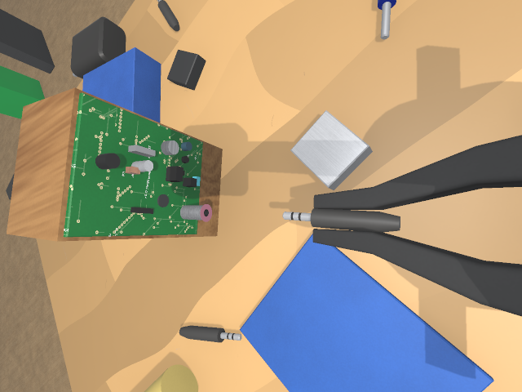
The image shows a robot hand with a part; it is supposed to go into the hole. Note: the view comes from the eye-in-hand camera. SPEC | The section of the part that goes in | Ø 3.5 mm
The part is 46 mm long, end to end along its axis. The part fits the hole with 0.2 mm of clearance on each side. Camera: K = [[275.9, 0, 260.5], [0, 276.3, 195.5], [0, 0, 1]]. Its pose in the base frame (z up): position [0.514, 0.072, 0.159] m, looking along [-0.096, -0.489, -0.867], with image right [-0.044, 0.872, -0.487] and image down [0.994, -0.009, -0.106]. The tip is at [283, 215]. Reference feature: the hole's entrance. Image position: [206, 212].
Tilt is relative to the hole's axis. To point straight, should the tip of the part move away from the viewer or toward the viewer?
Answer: toward

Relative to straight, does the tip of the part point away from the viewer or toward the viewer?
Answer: away

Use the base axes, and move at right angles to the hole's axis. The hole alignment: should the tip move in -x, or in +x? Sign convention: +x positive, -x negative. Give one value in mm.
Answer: -0.1

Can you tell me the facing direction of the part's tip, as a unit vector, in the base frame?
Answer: [-0.04, -1.00, -0.03]

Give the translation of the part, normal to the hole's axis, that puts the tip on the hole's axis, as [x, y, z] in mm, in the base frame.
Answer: [-0.1, 0.0, -0.2]

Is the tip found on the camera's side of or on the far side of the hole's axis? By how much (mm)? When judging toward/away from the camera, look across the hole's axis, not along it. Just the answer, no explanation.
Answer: Camera's side, 0.2 mm

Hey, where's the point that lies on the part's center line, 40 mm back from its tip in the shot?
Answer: [380, 222]

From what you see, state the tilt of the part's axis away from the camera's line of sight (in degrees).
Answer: 64.0 degrees

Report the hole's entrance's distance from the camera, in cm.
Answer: 14.8 cm

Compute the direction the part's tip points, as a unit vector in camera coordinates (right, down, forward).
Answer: [-0.86, -0.03, 0.51]

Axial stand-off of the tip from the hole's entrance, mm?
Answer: 44.8 mm

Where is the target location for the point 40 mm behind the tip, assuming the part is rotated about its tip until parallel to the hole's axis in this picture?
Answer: [380, 218]

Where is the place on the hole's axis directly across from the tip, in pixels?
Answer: [284, 215]

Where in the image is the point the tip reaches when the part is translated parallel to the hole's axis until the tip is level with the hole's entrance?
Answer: [206, 213]
